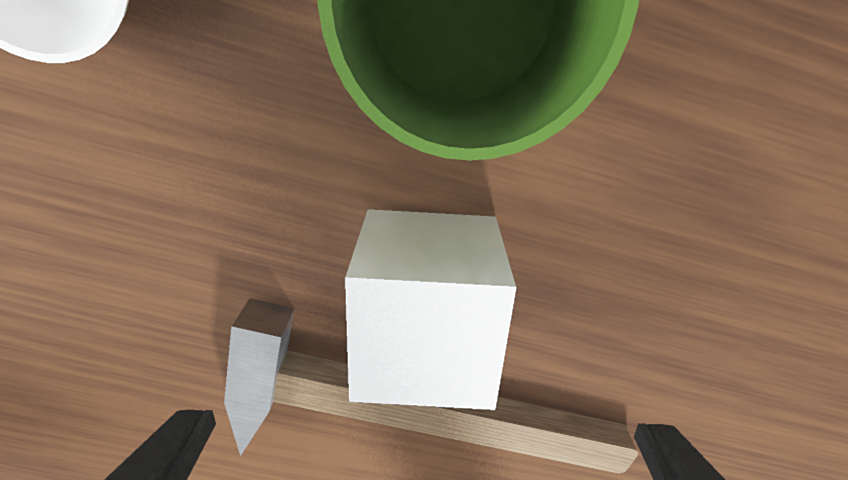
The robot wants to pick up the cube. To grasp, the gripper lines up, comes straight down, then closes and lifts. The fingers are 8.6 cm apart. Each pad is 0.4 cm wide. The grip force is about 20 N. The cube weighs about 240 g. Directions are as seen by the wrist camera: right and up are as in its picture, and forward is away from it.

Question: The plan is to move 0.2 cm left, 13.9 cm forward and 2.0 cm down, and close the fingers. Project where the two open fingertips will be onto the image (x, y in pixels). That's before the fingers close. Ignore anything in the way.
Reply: (336, 350) and (505, 355)

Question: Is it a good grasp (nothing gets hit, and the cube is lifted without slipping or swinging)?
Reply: Yes.
